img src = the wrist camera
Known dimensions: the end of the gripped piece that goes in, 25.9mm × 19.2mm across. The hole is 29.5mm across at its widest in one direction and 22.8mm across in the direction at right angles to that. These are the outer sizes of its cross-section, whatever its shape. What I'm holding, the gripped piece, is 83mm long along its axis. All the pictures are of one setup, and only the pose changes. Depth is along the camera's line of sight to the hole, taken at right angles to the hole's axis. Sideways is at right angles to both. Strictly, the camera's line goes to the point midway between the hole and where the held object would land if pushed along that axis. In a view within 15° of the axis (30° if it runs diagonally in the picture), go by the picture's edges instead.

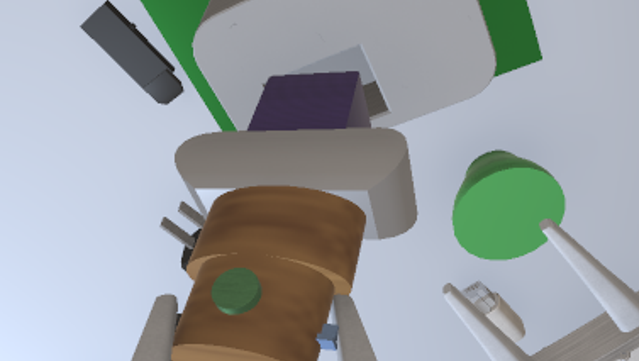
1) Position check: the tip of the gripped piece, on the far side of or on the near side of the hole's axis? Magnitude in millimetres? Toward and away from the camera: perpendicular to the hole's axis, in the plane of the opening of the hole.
near side, 2.5 mm
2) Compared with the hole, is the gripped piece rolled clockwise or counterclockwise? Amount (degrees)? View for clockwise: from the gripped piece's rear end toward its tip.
clockwise, 12°
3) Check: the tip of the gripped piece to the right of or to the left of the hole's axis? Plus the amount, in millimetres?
left, 1.9 mm
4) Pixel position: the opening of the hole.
(328, 98)
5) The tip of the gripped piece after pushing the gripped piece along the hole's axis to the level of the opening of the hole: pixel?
(321, 90)
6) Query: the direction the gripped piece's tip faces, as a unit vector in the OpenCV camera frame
[0.27, -0.76, 0.59]

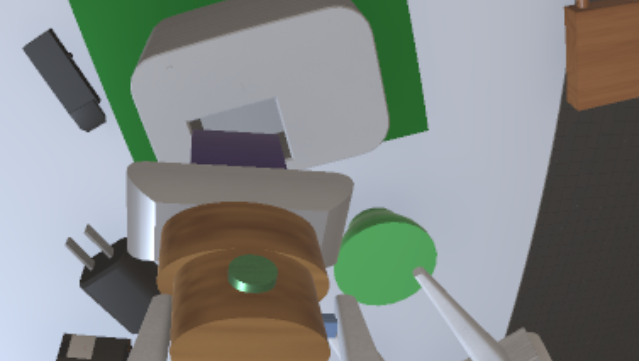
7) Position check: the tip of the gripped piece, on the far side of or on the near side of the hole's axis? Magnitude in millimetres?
near side, 2.6 mm
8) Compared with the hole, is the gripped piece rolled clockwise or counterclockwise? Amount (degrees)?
clockwise, 22°
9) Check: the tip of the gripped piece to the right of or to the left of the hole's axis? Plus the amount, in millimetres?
left, 2.9 mm
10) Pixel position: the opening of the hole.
(241, 140)
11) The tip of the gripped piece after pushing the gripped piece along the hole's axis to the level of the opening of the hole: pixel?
(232, 133)
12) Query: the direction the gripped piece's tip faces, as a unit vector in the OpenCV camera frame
[-0.07, -0.52, 0.85]

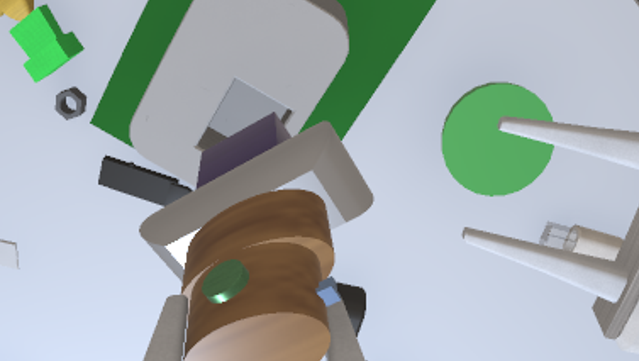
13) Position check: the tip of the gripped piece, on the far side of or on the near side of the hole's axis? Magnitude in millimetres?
near side, 4.2 mm
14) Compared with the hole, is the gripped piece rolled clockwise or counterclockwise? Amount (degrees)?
clockwise, 29°
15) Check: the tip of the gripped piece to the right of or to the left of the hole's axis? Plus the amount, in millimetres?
right, 6.5 mm
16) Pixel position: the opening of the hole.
(243, 129)
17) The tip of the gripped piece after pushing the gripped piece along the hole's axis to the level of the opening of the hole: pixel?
(264, 125)
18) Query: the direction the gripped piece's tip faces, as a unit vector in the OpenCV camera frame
[0.00, -0.54, 0.84]

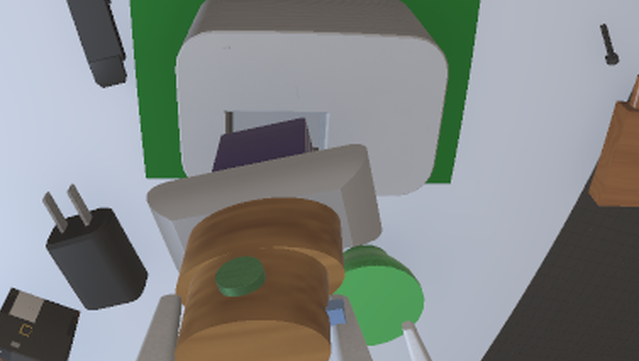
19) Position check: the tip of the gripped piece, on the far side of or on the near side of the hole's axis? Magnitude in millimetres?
far side, 1.2 mm
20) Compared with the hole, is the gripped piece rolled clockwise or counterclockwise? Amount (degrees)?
counterclockwise, 15°
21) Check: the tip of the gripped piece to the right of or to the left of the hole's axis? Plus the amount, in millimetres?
left, 1.7 mm
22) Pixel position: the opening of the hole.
(276, 147)
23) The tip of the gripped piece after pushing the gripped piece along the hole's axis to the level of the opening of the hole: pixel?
(270, 150)
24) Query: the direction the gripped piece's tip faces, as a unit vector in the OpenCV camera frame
[0.07, -0.55, 0.83]

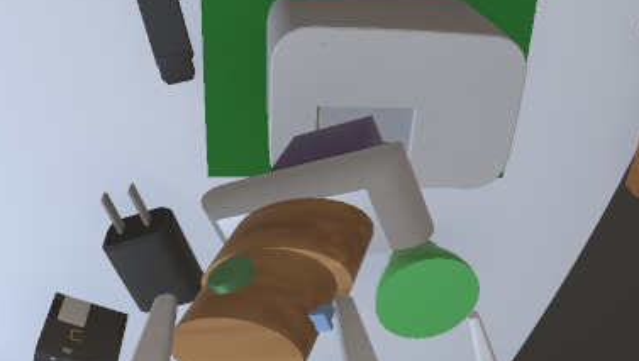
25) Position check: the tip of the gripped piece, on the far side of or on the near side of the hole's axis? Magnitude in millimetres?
near side, 3.2 mm
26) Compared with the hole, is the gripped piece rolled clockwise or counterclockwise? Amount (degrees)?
counterclockwise, 27°
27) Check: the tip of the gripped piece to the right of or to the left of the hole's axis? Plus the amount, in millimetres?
left, 6.4 mm
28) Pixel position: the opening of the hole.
(364, 142)
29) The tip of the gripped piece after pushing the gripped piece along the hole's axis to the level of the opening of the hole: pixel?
(342, 139)
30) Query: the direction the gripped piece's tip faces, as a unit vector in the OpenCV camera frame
[0.38, -0.54, 0.75]

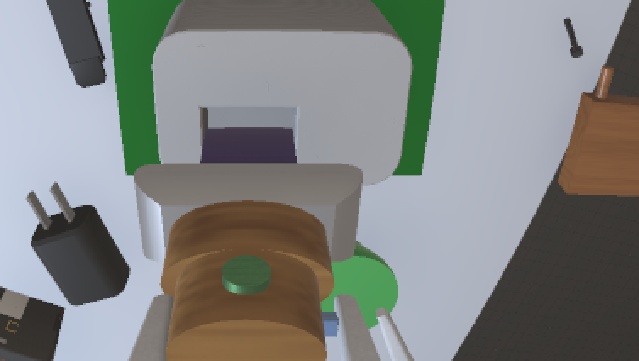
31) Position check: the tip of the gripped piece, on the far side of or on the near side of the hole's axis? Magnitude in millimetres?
0.0 mm
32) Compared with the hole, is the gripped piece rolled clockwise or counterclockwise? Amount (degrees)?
0°
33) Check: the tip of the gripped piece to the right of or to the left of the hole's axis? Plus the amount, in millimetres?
0.0 mm
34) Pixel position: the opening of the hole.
(249, 140)
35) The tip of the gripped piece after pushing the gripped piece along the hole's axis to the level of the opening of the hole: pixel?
(249, 140)
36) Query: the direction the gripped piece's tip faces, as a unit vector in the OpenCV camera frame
[0.00, -0.54, 0.84]

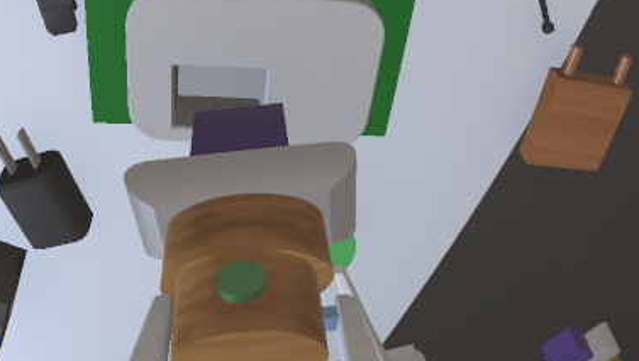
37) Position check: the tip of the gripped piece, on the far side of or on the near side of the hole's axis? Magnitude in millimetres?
far side, 1.5 mm
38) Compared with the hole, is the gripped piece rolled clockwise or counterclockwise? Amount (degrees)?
counterclockwise, 10°
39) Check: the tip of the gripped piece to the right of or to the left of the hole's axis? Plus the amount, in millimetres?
right, 7.2 mm
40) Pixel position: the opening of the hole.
(218, 99)
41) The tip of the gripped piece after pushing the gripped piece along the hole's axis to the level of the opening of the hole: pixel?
(241, 103)
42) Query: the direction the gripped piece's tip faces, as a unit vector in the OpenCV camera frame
[-0.03, -0.63, 0.78]

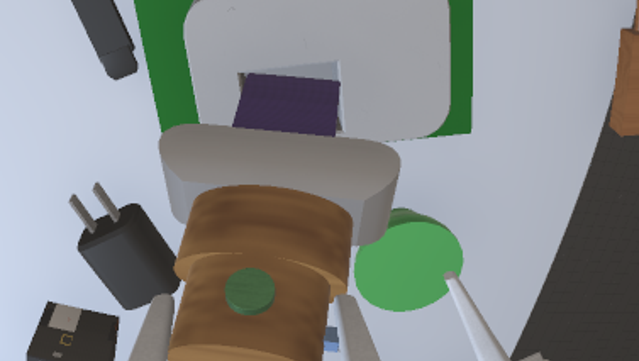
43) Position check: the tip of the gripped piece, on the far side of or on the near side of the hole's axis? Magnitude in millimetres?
near side, 5.1 mm
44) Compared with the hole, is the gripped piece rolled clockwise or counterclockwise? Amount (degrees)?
clockwise, 8°
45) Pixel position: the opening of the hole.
(292, 102)
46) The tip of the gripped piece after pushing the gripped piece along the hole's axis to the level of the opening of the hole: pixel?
(291, 87)
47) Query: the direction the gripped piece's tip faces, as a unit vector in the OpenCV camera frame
[0.17, -0.75, 0.64]
